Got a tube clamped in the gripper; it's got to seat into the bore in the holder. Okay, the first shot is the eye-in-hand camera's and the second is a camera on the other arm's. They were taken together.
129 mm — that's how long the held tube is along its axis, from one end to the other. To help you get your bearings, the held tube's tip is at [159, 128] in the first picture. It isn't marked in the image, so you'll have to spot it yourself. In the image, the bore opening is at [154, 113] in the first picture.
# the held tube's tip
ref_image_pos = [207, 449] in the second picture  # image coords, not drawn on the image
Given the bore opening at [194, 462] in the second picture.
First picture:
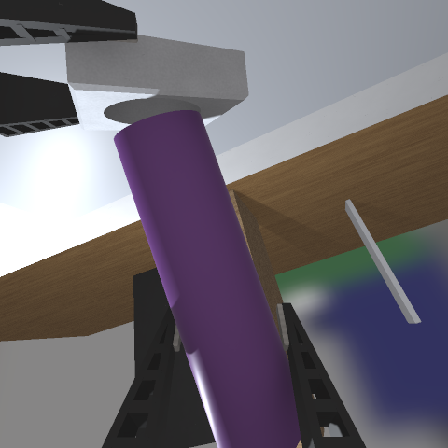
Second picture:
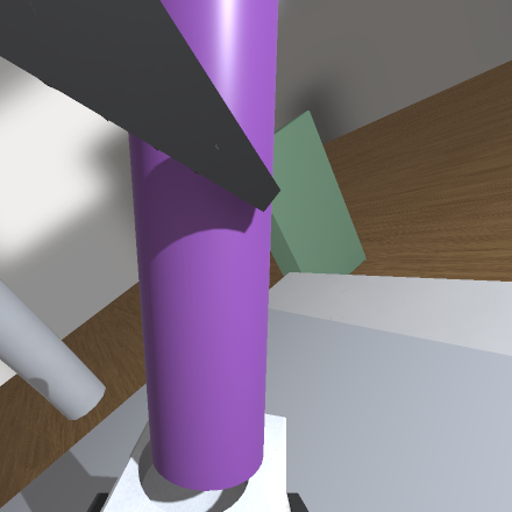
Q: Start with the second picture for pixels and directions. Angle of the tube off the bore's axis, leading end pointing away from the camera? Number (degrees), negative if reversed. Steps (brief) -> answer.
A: If it were straight, the tube would be seen about 40° from end-on
It's seen about 54° from end-on
Its back end leans 54 - 40 = 14° further from the camera, so its leading end points nearer to the camera
=> -14
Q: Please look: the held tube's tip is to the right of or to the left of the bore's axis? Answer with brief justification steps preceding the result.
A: Leading end at [207, 449], bore at [194, 462]
Gap along the axis ≈ 5.5 mm
Pushed straight in, it lands at [206, 459]
Its miss has a component of 12.2 px to the right
Scale that way ≈ 2.83 px/mm
Offset = 12.2 / 2.83 = 4.3 mm
=> right
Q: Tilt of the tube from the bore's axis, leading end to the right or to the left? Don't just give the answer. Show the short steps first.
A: Leading end at [207, 449]
50 mm back along its center line: [204, 307]
If it were straight, that would be at [212, 321]
The difference has a component of 8.6 px to the left
At about 3.46 px/mm, that's 8.6 / 3.46 = 2.5 mm
Its back end leans asin(2.5 / 50) = 3° that way, so its leading end points to the right
=> right
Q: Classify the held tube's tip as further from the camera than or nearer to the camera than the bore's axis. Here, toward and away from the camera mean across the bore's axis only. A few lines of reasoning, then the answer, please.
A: The second picture: leading end at [207, 449], bore at [194, 462]
The first picture: leading end at [159, 128], bore at [154, 113]
Let g be the gap along the axis, d the offset away from the second picture's camera, and s the offset to the right in the second picture
s ≈ 4.3 mm
In the second picture it looks 4.5 mm out along the axis: 0.62 g + 0.79 d - 0.02 s = 4.5
In the first picture it looks 6.4 mm out along the axis: 0.96 g + 0.28 s = 6.4
Solving: g = 5.4 mm, d = 1.6 mm
=> further
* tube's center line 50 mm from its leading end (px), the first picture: [197, 237]
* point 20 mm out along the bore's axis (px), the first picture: [158, 161]
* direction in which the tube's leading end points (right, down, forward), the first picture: [-0.34, -0.94, 0.05]
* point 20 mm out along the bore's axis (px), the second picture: [194, 420]
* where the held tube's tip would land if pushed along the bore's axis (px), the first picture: [158, 116]
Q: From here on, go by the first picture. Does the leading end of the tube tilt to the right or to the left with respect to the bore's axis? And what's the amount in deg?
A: left, 14°
